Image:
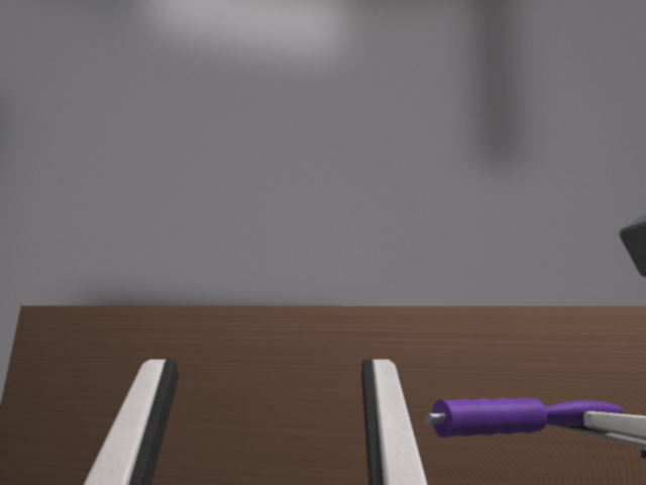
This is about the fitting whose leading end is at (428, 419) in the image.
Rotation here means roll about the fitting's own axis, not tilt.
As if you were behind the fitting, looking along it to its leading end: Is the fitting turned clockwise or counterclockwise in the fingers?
clockwise
